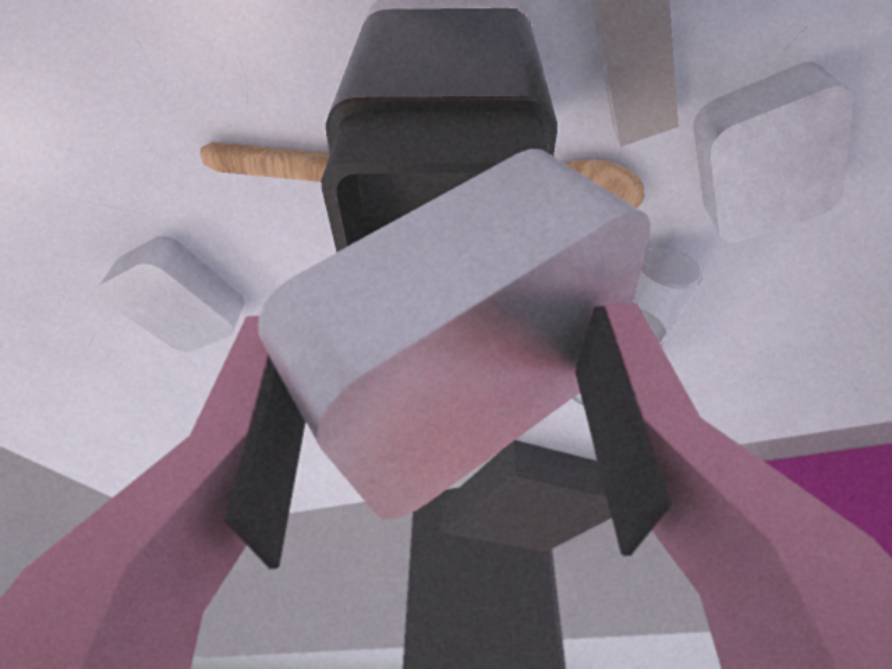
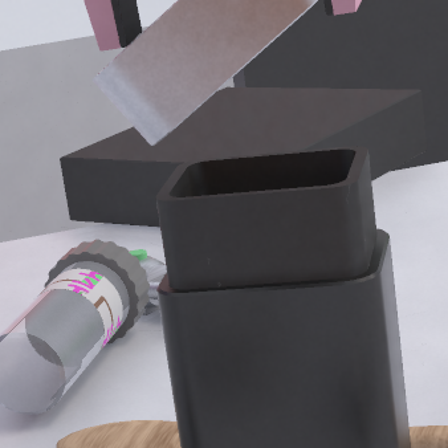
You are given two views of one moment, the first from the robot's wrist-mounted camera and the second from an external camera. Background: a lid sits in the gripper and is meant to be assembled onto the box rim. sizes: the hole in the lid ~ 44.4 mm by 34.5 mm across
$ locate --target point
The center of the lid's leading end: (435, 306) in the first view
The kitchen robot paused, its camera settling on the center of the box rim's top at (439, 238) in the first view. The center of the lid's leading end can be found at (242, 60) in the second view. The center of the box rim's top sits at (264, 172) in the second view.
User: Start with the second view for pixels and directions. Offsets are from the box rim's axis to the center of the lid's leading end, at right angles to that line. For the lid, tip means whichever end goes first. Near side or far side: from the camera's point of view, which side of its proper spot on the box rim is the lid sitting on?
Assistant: Near side
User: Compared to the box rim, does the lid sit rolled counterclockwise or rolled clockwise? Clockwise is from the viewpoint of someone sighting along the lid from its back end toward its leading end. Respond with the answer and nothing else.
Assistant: Counterclockwise
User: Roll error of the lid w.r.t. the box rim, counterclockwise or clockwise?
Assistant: Counterclockwise
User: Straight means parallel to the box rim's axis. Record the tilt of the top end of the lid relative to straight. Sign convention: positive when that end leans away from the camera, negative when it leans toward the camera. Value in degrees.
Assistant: 7°
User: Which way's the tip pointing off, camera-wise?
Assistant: Toward the camera.
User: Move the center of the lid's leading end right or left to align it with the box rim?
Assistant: Right
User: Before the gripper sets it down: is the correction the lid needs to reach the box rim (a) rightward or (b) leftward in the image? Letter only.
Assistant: a
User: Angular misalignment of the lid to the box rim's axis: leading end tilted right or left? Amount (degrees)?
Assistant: Right, 34 degrees
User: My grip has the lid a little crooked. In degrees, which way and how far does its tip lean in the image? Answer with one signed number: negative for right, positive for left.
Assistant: -34°
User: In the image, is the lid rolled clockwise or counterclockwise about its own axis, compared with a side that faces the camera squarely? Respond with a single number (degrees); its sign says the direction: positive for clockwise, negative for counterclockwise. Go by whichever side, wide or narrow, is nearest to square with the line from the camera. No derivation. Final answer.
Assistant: 6
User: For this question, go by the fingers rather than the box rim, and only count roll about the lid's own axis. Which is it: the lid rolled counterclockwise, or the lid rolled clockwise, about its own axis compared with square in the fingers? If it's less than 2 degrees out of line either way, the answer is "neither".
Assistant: Counterclockwise
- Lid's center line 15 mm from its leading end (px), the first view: (493, 369)
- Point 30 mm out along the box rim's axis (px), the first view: (434, 355)
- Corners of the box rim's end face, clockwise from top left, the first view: (315, 163), (560, 162), (537, 298), (347, 297)
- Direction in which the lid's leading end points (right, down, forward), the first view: [-0.55, -0.62, 0.56]
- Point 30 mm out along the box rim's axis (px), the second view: (246, 34)
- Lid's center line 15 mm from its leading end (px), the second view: (194, 5)
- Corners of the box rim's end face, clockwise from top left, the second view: (181, 160), (370, 144), (356, 185), (151, 202)
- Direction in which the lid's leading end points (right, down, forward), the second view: [0.66, 0.73, 0.18]
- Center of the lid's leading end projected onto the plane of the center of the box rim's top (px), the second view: (258, 181)
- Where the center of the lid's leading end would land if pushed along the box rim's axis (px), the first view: (440, 209)
